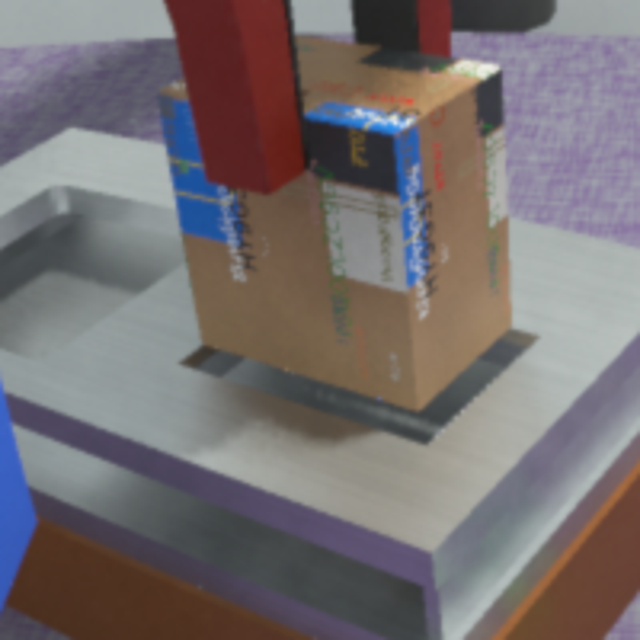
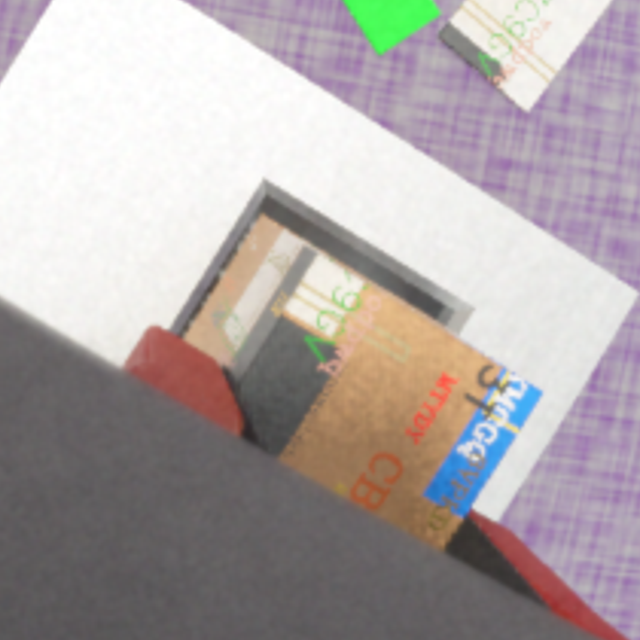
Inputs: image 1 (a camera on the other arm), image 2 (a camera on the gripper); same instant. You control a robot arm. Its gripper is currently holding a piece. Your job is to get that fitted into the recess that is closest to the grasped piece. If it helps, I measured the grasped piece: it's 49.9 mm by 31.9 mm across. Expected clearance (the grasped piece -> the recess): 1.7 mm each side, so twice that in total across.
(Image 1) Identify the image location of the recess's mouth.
(357, 349)
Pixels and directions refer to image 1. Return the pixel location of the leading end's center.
(355, 335)
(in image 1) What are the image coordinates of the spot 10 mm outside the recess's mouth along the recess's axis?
(352, 303)
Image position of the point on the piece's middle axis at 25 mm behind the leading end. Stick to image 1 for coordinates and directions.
(341, 218)
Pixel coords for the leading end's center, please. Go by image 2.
(262, 408)
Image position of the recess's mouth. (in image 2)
(271, 402)
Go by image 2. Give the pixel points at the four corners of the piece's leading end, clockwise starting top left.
(262, 217), (432, 322), (261, 587), (89, 490)
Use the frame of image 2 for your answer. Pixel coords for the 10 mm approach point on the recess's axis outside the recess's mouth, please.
(280, 418)
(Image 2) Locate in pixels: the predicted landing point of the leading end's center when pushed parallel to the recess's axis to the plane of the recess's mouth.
(260, 405)
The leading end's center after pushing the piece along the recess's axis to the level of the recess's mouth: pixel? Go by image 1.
(356, 344)
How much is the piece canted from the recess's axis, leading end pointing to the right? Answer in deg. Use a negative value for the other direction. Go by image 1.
0
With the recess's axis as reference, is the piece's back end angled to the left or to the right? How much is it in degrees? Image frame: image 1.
0°
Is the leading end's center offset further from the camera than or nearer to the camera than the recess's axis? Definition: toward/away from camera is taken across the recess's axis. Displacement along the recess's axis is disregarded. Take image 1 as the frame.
Further
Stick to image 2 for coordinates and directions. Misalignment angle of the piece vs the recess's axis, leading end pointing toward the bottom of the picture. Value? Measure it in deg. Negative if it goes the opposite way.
0
